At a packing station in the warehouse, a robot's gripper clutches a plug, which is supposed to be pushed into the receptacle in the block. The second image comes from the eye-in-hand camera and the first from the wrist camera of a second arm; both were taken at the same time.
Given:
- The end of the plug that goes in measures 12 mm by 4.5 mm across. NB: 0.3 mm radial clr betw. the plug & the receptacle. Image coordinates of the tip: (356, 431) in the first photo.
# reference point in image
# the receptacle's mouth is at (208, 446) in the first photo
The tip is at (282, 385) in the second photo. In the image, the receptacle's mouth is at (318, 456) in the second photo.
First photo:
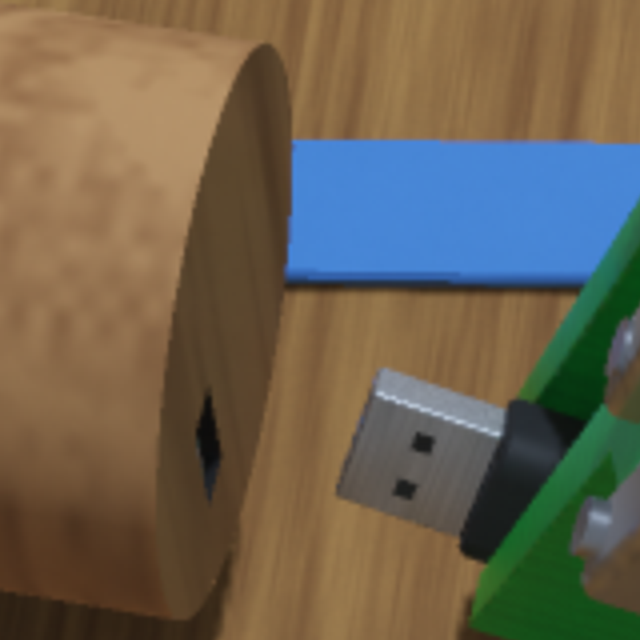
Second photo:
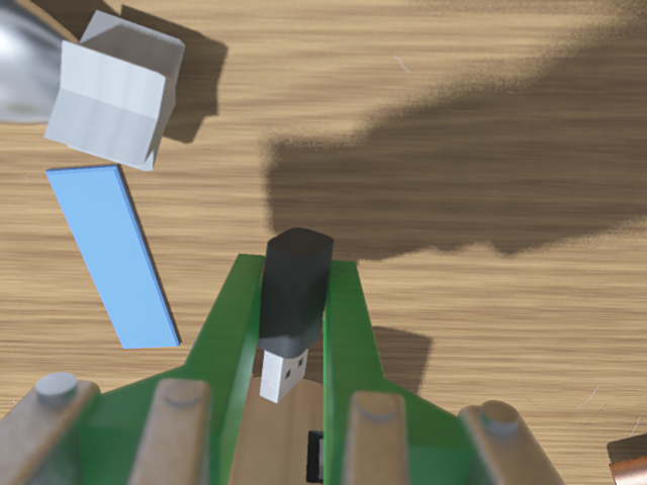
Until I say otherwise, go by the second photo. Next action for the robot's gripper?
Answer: Tilt the plug's tail end 3° left and 14° towards the camera, pivoting on its tip. Roll it 28° counterclockwise, as seen from its tail end. Move the plug 9 mm right and 10 mm towards the camera. Then guide it straight in.
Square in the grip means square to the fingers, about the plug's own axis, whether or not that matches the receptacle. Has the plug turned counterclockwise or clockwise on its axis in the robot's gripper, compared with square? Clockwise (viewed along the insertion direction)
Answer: Clockwise
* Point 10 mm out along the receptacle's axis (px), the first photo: (324, 465)
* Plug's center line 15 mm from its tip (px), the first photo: (516, 485)
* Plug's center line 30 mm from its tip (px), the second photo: (298, 263)
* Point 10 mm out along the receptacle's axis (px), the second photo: (322, 429)
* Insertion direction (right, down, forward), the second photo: [-0.07, 0.79, 0.61]
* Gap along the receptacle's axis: 10 mm
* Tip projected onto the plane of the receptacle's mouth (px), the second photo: (281, 414)
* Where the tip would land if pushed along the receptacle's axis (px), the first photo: (241, 413)
